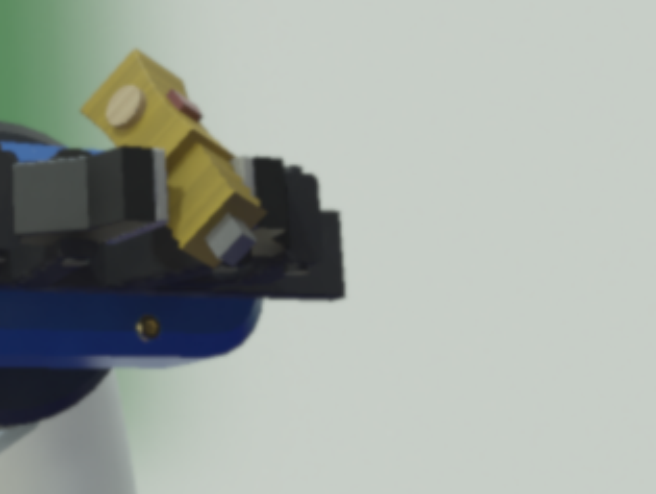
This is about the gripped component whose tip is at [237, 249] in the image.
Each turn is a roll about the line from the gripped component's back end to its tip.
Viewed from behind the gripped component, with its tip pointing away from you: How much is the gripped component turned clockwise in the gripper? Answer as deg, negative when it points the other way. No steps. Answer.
-25
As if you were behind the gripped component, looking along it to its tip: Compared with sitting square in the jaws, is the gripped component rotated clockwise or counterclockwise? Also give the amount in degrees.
Counterclockwise, 25 degrees
